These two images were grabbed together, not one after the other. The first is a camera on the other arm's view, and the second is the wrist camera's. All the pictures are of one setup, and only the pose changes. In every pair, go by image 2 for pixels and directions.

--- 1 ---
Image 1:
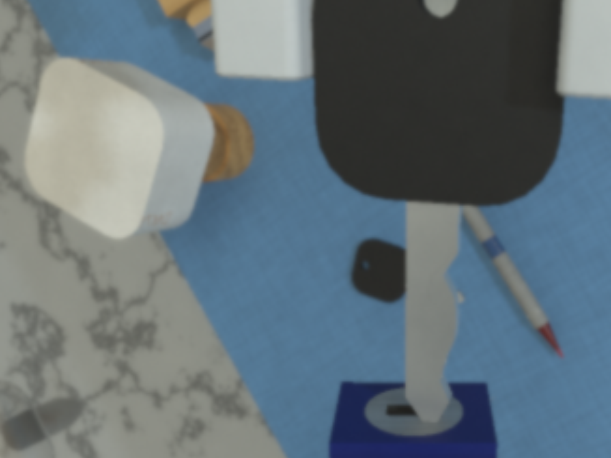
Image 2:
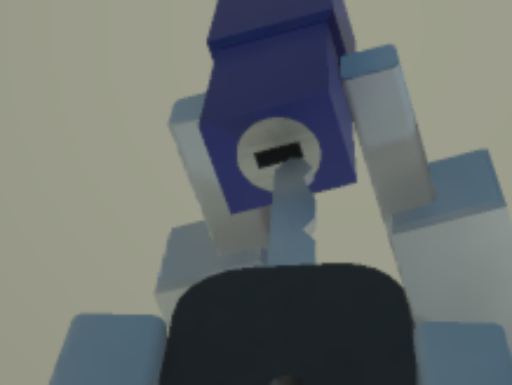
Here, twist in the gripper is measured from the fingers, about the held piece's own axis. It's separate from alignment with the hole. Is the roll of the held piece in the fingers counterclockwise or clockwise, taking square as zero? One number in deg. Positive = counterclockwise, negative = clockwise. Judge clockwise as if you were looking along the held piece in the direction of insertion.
+5
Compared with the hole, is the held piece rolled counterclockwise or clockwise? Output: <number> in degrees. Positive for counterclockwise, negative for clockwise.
-13
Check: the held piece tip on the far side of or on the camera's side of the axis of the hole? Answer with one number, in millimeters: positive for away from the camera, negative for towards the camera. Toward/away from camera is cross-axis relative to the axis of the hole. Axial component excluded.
+1.3
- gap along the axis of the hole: 0.2 mm

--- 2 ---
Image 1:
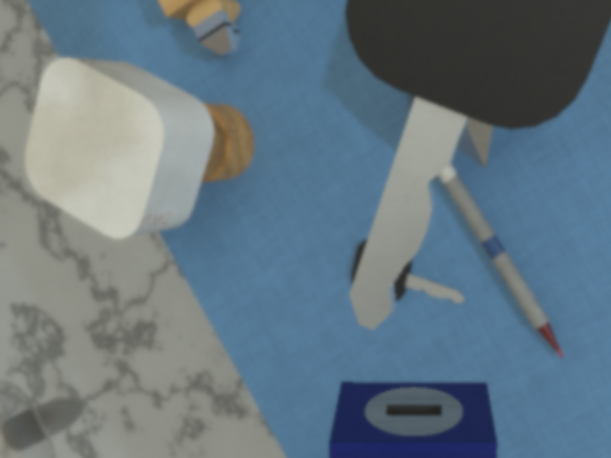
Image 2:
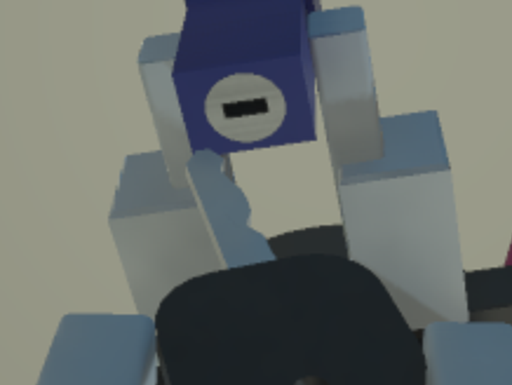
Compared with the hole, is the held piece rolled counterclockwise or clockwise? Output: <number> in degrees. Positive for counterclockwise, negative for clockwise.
-12
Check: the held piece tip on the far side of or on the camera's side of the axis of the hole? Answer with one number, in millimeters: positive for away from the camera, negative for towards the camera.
+1.6
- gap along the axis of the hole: 11.4 mm

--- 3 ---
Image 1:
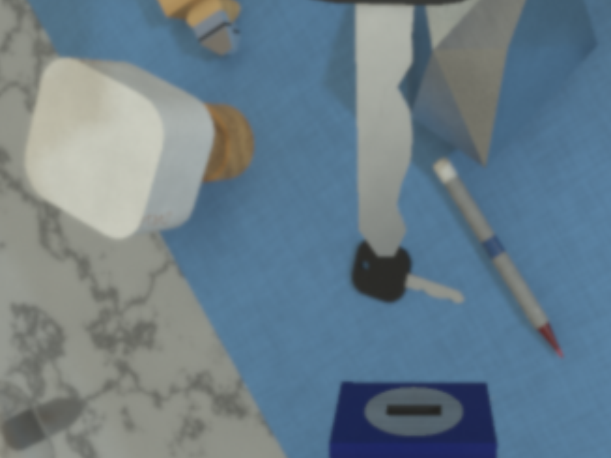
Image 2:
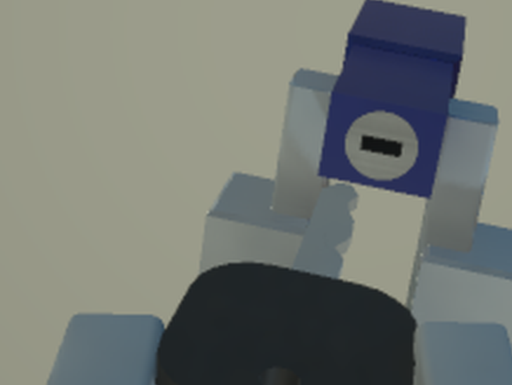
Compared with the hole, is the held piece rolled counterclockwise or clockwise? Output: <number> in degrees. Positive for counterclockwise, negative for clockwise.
0
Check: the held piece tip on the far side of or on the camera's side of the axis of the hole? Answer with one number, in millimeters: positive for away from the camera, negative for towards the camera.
-0.2
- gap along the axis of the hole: 20.1 mm

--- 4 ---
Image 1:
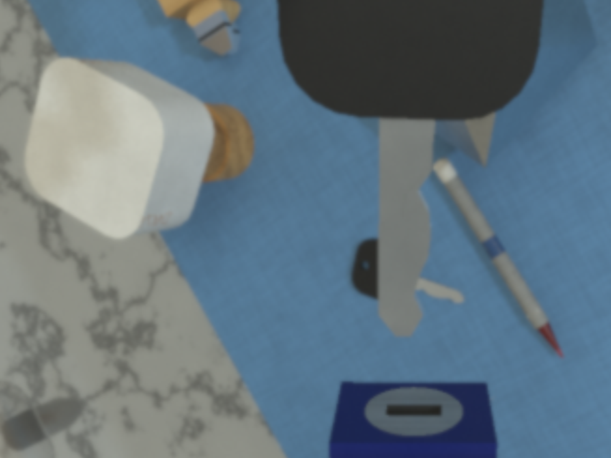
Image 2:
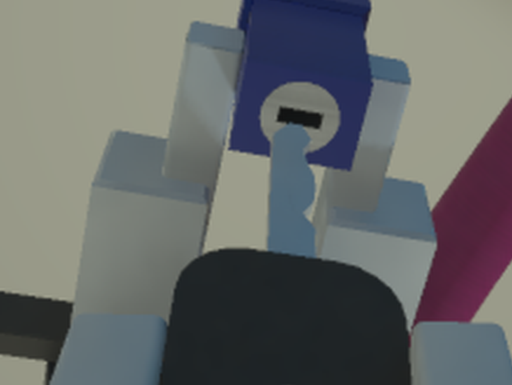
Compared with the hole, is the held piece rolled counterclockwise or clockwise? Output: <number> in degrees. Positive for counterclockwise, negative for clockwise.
0
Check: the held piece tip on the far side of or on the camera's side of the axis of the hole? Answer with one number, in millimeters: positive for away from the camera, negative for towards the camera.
-2.9
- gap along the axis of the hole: 9.3 mm
